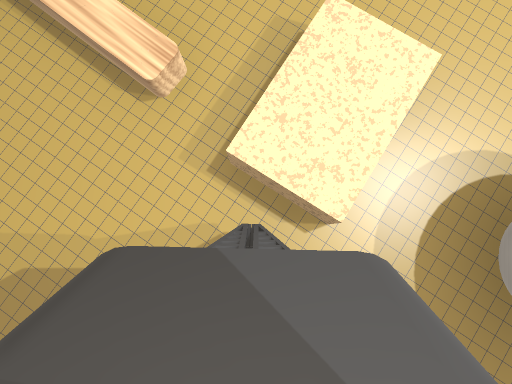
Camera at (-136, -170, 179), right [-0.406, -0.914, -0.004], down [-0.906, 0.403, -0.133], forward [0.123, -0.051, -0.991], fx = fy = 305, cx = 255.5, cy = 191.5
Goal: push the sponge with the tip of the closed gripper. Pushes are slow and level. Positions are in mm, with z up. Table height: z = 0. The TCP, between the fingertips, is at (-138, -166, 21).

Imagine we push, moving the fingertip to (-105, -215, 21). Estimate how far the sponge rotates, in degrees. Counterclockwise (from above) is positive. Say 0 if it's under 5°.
0

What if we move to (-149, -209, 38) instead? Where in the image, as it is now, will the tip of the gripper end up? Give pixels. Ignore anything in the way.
(345, 223)

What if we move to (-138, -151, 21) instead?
(223, 250)
